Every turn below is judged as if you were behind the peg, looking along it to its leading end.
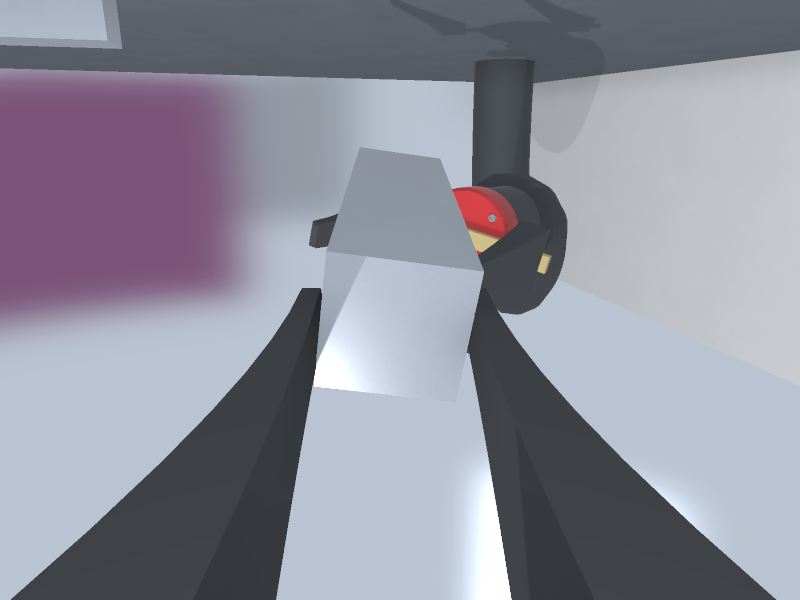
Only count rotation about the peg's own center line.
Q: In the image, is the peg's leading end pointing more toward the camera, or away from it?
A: Away
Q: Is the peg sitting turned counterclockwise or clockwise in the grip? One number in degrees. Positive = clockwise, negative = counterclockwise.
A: 8
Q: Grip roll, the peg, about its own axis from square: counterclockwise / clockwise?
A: Clockwise
